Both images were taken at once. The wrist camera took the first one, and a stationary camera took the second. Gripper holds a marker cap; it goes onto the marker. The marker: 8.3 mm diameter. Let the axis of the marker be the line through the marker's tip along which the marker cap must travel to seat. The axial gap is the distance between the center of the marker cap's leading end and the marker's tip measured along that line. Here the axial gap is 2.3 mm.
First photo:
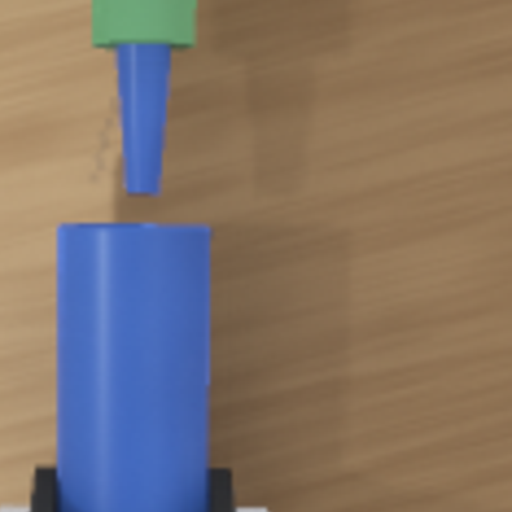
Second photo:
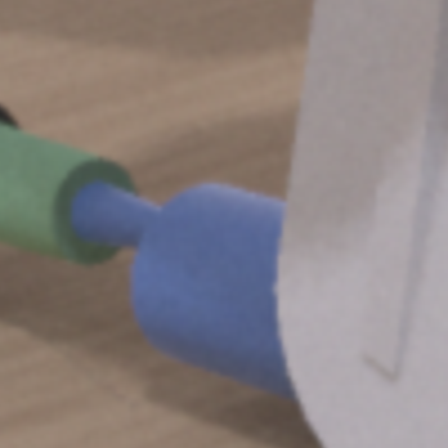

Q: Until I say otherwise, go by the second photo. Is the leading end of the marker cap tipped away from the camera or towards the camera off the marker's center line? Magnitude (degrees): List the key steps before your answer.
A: If it were straight, the marker cap would be seen about 39° from end-on
It's seen about 39° from end-on
Its tail end leans 39 - 39 = 0°
So: 0°
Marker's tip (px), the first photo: (142, 193)
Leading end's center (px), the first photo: (133, 224)
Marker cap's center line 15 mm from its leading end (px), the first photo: (132, 421)
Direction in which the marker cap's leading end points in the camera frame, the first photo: [0.00, -0.97, -0.25]
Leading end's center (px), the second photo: (200, 272)
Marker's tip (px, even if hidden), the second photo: (186, 238)
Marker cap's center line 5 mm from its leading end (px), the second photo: (247, 287)
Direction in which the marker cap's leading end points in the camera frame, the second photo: [-0.58, -0.02, 0.81]
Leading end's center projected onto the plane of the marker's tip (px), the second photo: (179, 266)
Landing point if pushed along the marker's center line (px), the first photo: (133, 193)
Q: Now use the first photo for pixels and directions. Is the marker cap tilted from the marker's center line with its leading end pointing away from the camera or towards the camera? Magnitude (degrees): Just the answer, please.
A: 0°
